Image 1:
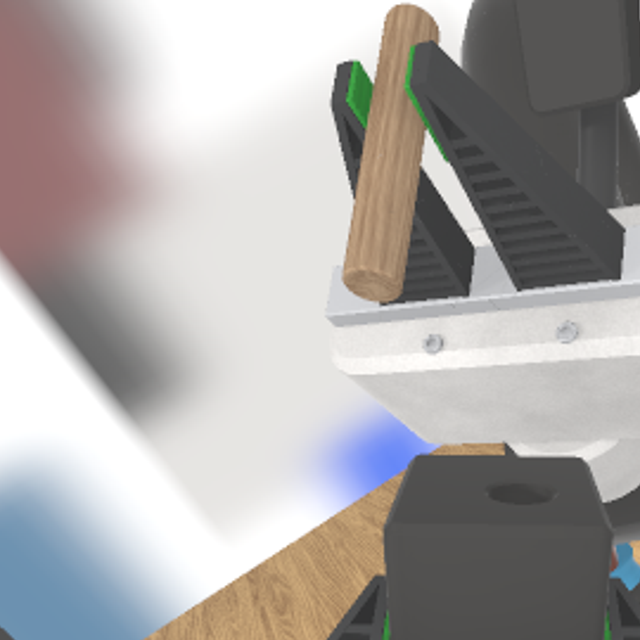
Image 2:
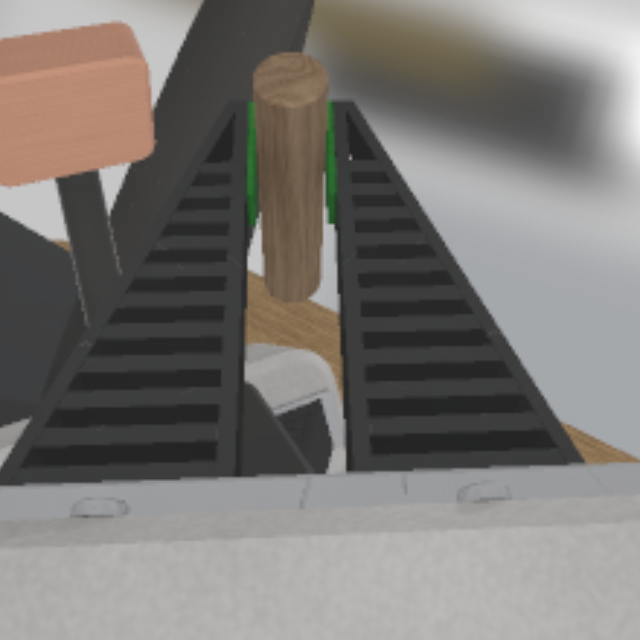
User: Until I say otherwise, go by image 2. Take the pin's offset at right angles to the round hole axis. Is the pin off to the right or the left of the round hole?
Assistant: It's off to the right.
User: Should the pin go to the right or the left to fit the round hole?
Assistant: It should go to the left.
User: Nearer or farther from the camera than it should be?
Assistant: nearer
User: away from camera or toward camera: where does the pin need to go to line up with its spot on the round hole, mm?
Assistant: away from camera, 7.0 mm
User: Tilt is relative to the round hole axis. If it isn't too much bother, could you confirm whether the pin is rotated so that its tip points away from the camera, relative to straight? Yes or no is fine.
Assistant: Yes
